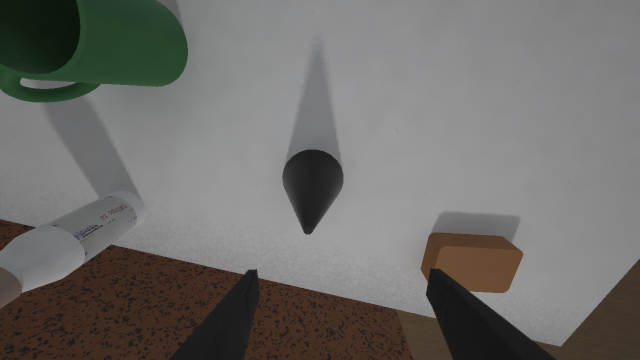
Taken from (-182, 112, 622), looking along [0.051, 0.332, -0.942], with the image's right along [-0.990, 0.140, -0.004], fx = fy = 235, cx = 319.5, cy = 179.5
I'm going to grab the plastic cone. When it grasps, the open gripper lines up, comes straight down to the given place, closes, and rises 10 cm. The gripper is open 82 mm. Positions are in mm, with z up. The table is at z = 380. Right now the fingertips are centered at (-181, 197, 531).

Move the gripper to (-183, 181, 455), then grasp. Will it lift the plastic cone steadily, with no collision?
No.

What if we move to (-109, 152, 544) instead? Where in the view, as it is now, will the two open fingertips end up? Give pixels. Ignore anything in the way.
(40, 234) and (252, 233)

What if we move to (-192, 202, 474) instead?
(294, 227) and (409, 227)
